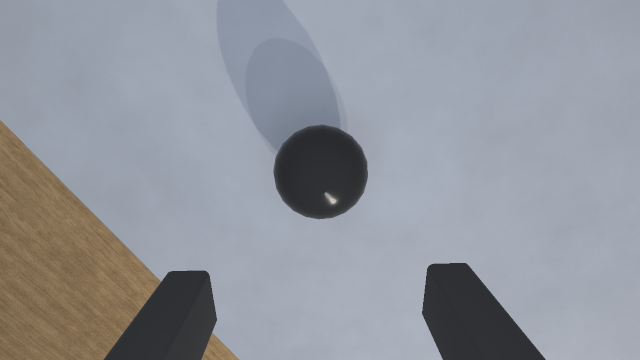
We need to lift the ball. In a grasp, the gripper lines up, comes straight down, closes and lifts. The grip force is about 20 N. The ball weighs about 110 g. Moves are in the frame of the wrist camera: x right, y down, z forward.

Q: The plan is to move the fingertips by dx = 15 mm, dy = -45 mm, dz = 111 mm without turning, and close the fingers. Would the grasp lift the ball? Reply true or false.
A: false

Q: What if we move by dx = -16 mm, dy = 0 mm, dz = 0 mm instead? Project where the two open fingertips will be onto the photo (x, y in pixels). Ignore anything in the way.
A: [166, 296] and [376, 290]

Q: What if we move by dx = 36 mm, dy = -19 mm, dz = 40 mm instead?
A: [322, 223] and [471, 219]

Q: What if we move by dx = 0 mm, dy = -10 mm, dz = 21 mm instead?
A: [232, 251] and [405, 246]

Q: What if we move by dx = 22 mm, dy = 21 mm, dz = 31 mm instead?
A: [290, 318] and [450, 313]
